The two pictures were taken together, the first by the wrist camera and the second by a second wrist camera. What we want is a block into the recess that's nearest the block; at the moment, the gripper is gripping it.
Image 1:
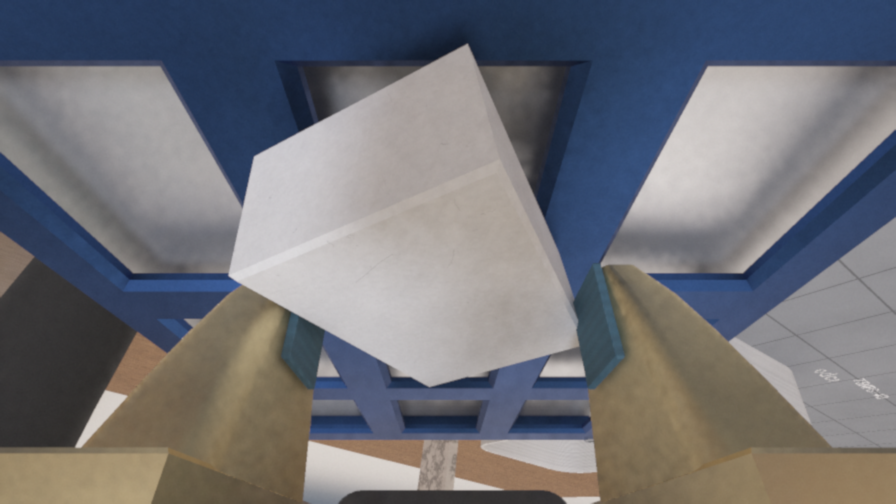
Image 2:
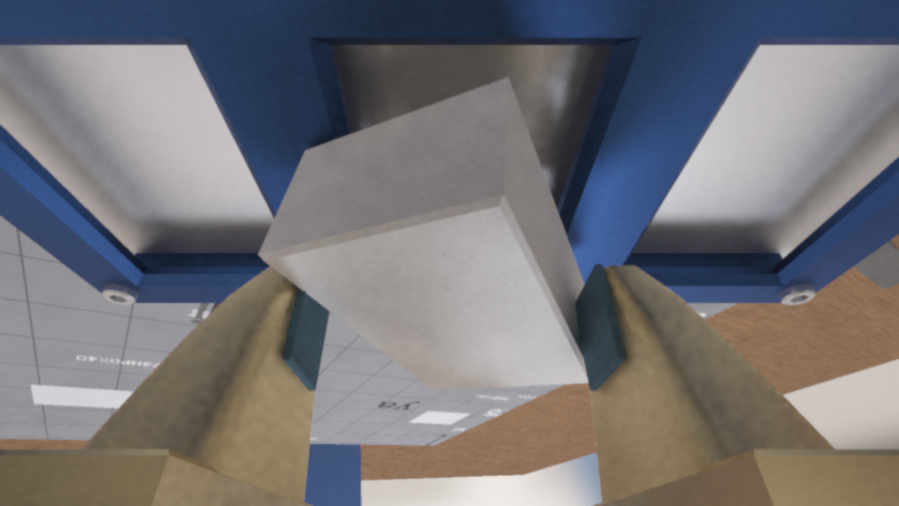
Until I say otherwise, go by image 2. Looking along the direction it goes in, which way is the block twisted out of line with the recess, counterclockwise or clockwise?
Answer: It's twisted 26° counterclockwise out of line.
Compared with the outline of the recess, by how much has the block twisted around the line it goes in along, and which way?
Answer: Anticlockwise, 26°.
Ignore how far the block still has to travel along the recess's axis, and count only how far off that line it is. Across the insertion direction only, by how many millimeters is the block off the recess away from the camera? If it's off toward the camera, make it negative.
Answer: +3 mm
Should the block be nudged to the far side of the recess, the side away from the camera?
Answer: No
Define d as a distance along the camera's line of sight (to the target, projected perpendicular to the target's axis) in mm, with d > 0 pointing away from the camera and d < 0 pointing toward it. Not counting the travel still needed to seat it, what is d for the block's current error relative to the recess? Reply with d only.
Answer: 3
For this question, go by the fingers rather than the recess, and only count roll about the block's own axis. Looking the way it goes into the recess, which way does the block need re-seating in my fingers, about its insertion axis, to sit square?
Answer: Clockwise
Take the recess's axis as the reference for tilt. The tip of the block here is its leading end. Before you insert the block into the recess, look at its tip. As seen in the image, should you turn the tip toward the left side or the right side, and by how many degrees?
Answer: The left side, 6 degrees
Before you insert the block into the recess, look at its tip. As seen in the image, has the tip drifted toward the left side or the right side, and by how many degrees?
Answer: The right side, 6 degrees
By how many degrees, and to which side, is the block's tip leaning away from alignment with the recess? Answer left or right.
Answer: 6 degrees, right
